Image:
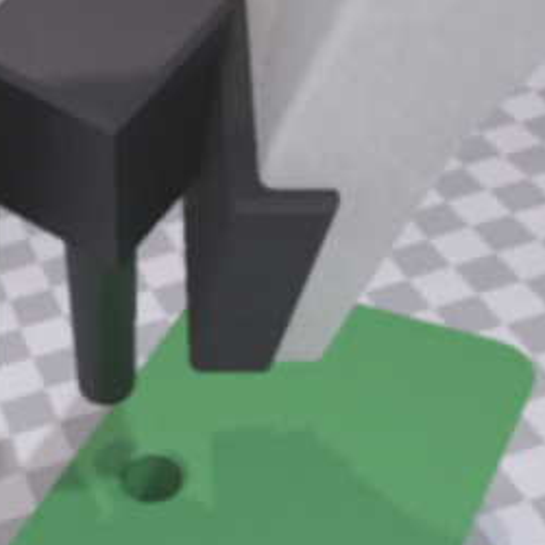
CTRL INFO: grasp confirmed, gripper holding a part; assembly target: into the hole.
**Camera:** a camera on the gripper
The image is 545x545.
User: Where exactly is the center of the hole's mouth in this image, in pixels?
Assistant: [151, 474]

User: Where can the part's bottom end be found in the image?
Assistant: [106, 380]

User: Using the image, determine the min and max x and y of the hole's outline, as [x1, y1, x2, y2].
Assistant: [119, 450, 182, 499]

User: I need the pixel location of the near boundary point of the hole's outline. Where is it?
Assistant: [153, 499]

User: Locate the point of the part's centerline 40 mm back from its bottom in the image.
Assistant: [91, 25]

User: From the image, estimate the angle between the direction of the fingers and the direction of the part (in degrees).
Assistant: 6°

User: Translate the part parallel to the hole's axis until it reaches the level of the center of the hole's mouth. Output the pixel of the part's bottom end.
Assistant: [113, 445]

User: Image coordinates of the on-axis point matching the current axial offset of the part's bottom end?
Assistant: [147, 410]

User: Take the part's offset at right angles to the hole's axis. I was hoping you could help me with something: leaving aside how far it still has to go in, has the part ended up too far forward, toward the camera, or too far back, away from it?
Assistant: back

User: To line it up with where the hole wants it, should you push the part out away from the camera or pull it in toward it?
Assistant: Pull in

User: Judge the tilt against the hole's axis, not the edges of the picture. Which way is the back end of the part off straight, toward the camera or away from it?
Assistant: Toward the camera, by 12°.

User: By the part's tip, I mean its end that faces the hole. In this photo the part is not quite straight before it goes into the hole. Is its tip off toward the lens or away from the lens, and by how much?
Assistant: Away from the lens, 12°

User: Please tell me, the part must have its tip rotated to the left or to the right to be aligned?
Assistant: To the right.
